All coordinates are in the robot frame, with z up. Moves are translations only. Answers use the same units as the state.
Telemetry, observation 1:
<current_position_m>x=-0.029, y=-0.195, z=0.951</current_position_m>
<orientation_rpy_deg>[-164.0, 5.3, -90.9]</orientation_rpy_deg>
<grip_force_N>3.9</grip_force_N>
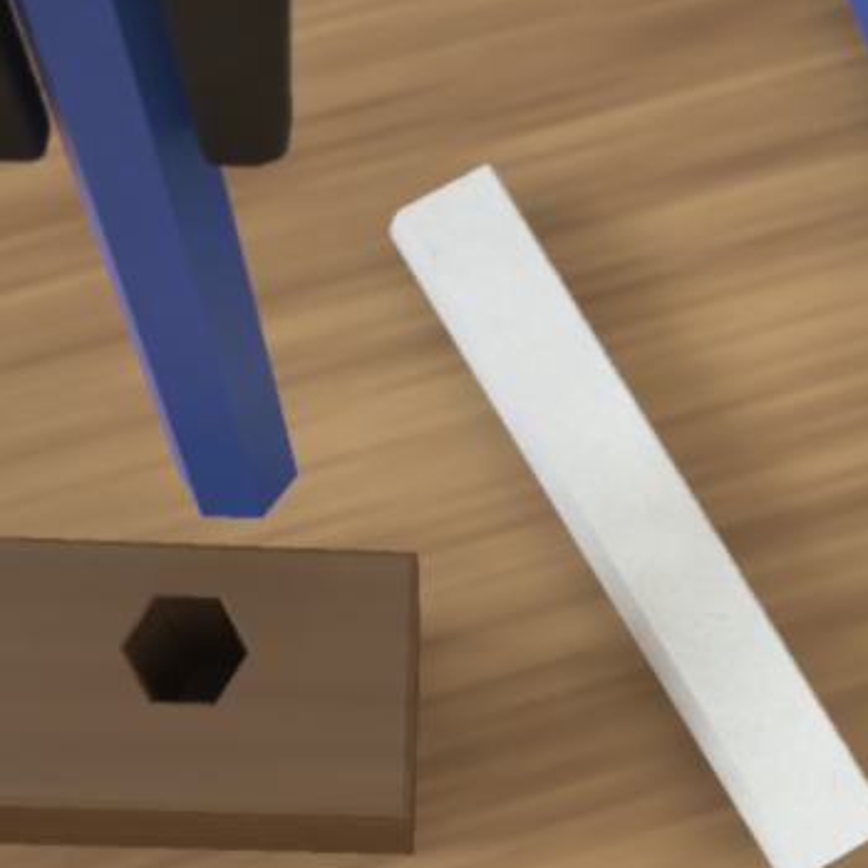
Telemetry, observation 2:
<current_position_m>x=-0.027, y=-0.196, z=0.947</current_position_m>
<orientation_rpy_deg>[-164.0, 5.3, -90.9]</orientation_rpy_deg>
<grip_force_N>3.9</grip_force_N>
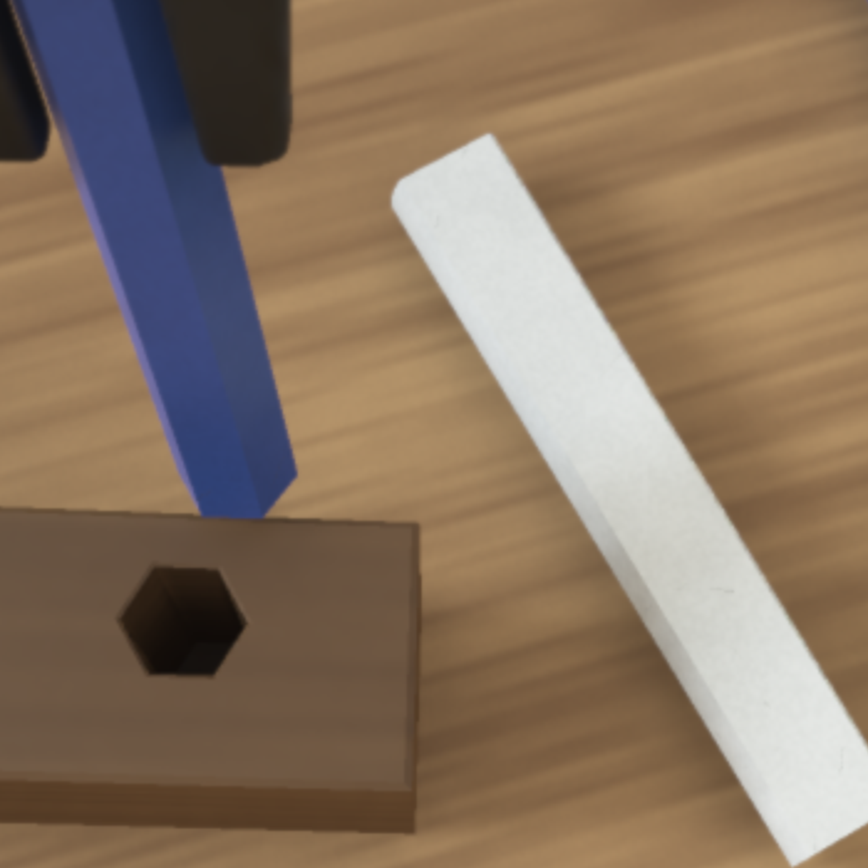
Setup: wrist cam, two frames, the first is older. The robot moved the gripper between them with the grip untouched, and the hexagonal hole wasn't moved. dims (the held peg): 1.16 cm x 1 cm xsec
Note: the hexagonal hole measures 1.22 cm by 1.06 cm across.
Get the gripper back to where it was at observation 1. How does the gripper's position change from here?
x=-0.002, y=0.001, z=0.004
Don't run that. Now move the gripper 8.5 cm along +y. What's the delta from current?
x=0.000, y=0.085, z=0.000
